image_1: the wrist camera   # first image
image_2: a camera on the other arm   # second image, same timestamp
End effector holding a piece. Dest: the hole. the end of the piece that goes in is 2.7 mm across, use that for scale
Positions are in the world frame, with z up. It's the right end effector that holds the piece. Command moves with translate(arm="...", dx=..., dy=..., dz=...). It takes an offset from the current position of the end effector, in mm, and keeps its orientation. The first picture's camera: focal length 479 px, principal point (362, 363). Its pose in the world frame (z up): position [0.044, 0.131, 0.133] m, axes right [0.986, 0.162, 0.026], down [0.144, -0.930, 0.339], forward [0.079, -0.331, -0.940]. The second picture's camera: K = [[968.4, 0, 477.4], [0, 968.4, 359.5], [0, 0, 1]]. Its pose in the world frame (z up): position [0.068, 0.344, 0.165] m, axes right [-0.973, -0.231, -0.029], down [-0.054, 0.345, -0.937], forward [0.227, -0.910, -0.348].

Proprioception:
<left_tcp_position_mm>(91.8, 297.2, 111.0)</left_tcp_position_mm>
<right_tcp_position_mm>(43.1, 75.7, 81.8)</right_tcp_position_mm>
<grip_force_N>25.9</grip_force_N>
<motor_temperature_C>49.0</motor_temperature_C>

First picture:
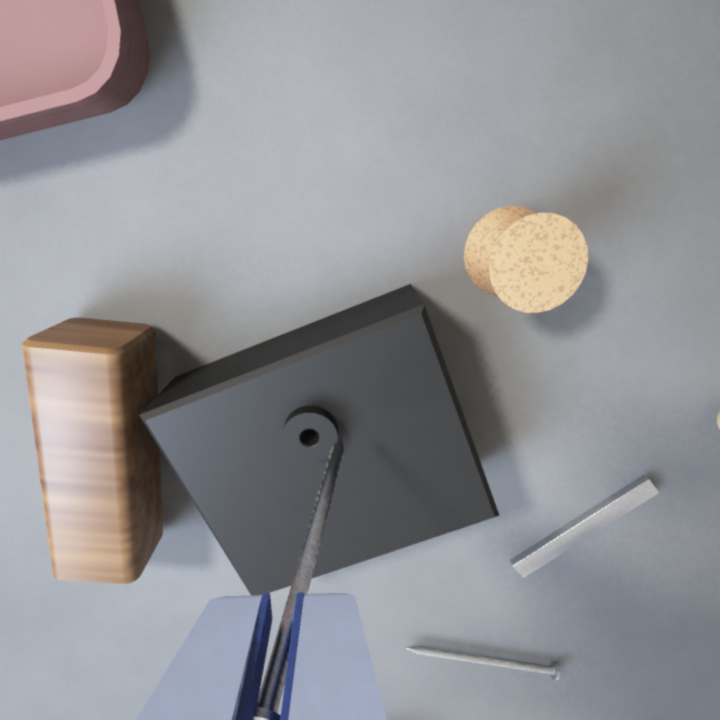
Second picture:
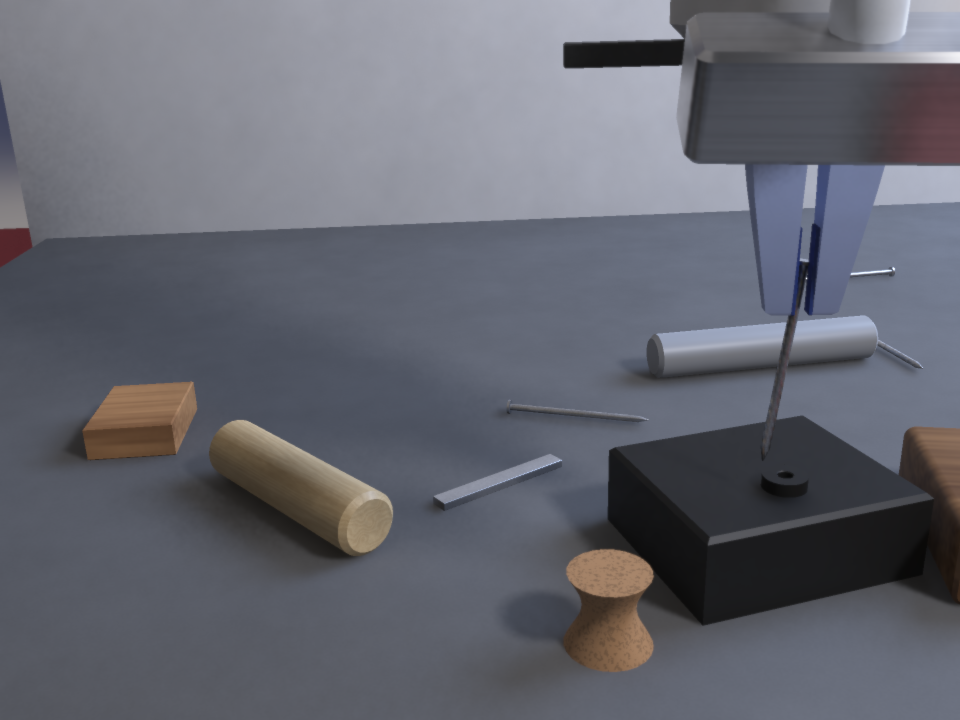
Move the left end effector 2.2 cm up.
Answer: translate(arm="left", dx=0.0, dy=0.0, dz=22.0)

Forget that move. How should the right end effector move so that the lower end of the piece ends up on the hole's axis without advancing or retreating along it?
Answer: translate(arm="right", dx=-7.0, dy=-4.2, dz=0.0)

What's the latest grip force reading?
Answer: 25.9 N
